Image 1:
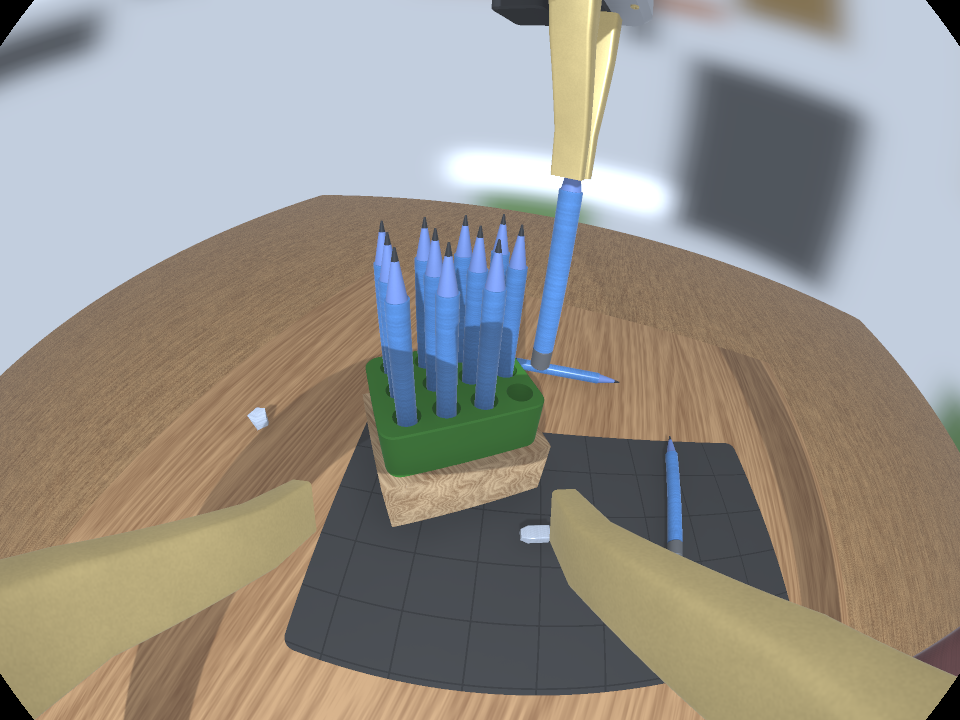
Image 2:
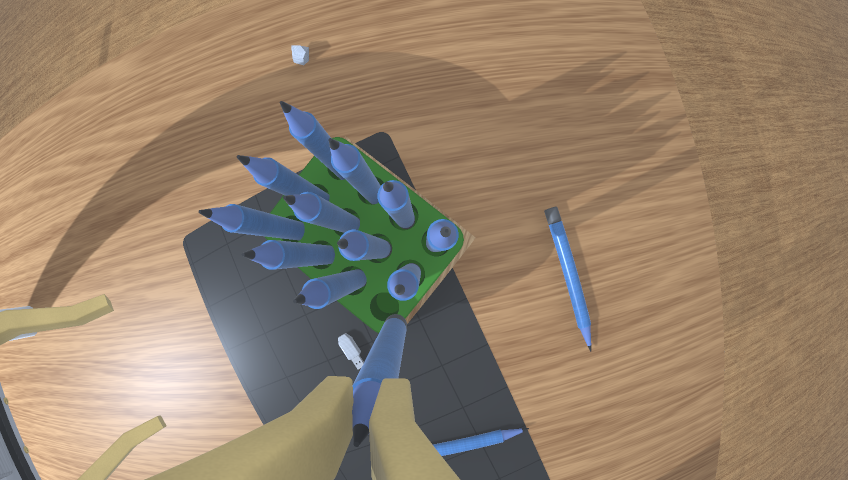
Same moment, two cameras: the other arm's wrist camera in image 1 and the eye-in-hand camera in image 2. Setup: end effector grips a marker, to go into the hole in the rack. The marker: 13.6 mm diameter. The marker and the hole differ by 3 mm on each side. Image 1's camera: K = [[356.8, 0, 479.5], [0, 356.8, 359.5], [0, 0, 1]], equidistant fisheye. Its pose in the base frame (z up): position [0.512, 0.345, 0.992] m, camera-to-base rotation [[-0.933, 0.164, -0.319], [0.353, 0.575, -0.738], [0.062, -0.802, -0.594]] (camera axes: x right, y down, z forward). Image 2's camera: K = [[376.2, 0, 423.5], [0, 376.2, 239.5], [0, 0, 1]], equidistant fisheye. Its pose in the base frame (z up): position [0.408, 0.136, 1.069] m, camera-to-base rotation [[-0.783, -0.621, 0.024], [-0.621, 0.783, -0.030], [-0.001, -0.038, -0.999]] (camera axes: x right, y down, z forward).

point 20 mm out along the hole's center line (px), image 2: (381, 311)
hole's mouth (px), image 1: (519, 392)
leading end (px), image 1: (539, 365)
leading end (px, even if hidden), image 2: (395, 324)
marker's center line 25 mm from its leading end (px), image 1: (545, 335)
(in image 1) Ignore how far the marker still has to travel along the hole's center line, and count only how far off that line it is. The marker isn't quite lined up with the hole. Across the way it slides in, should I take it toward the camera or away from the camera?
toward
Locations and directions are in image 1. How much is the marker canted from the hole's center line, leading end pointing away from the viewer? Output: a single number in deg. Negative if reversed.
-1
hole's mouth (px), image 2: (384, 306)
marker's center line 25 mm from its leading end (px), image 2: (393, 333)
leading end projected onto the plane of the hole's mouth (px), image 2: (398, 318)
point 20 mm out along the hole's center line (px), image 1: (523, 370)
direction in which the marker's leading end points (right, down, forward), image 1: [-0.07, 0.81, 0.59]
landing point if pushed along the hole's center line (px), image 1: (534, 389)
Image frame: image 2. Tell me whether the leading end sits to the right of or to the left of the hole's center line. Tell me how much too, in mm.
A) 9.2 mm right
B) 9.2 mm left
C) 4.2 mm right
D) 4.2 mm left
A
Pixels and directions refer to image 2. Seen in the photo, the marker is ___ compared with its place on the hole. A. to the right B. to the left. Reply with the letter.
A
